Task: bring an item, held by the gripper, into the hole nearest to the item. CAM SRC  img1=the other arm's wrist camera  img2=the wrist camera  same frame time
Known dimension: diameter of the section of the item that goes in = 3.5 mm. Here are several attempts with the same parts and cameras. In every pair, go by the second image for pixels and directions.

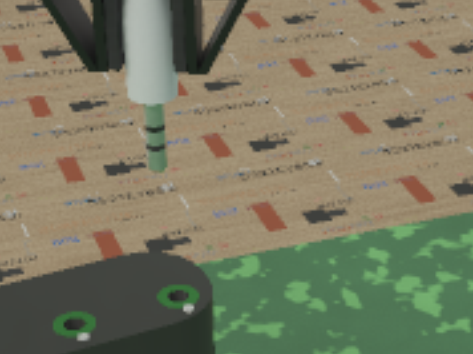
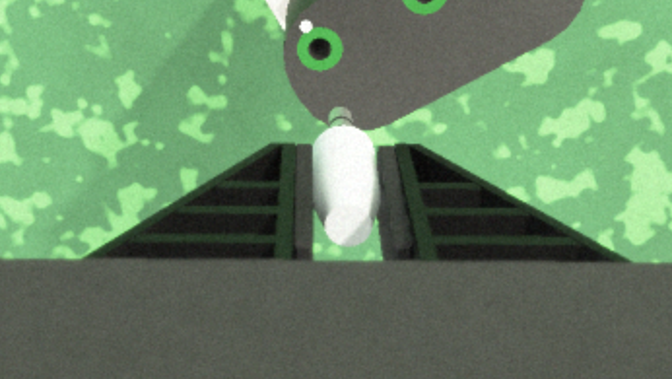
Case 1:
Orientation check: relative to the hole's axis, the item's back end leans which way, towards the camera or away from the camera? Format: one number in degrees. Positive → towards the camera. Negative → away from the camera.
0
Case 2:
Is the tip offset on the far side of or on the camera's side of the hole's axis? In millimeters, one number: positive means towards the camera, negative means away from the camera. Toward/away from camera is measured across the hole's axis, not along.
-2

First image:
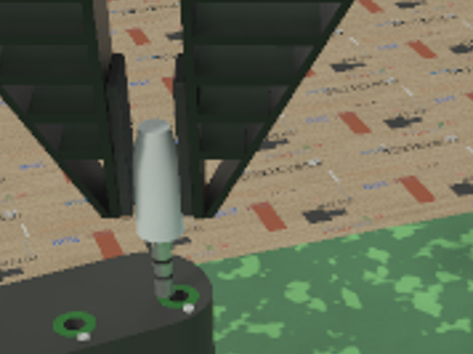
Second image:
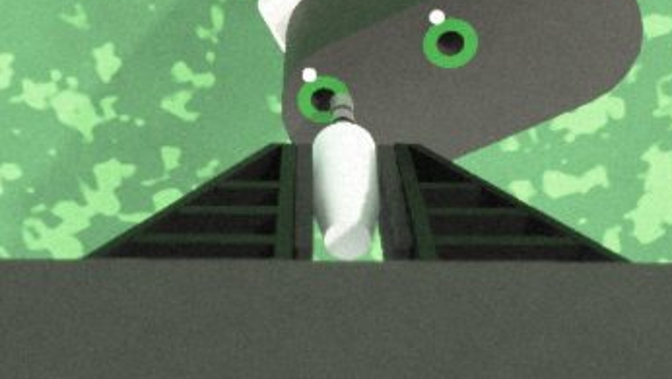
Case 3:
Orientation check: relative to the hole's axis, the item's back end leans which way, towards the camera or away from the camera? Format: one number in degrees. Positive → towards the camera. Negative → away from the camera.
0
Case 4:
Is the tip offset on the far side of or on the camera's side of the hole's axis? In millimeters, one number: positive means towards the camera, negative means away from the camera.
0

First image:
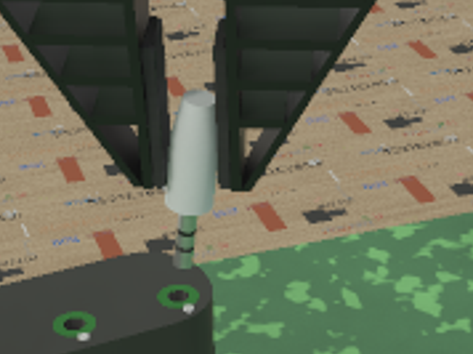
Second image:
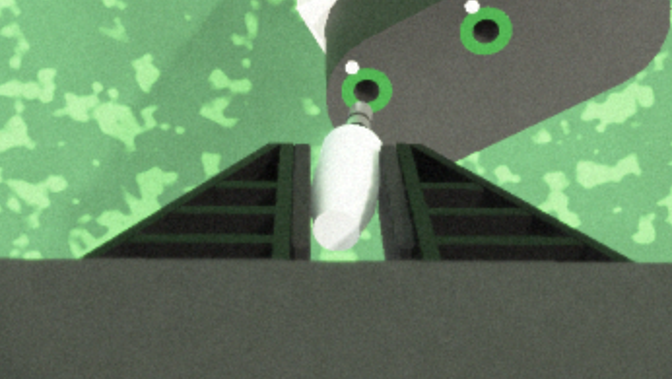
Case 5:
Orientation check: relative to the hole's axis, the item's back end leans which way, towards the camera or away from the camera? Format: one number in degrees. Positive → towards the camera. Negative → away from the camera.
4
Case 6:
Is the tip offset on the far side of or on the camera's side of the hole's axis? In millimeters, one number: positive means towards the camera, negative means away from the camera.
0
